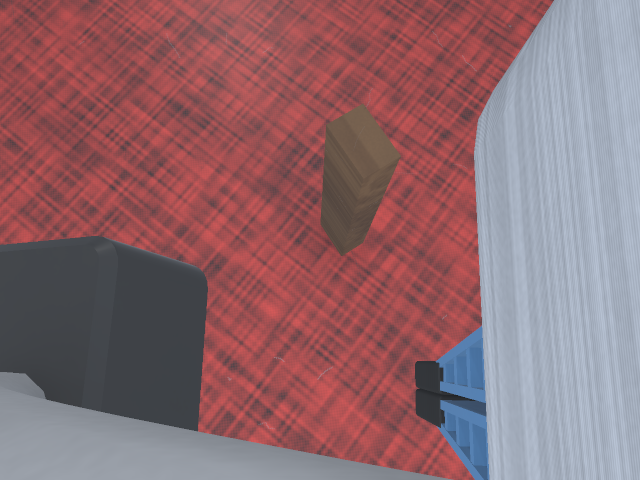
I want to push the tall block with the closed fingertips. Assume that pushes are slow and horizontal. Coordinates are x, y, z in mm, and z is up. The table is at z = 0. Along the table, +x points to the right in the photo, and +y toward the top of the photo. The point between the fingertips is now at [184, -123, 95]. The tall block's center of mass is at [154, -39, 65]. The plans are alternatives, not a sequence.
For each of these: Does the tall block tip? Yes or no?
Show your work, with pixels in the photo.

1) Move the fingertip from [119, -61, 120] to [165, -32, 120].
Center of mass: [349, 199]
Path: [263, 209] to [391, 133]
The push is 120 mm up, and the edge of the base is 8 mm past the center of mass.
Tipping takes table friction over about 0.1, and most tables have more.
Answer: Yes

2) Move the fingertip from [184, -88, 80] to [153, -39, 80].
Center of mass: [349, 199]
Path: [425, 298] to [349, 188]
The push is 80 mm up, and the edge of the base is 12 mm past the center of mass.
Tipping takes table friction over about 0.1, and most tables have more.
Answer: Yes
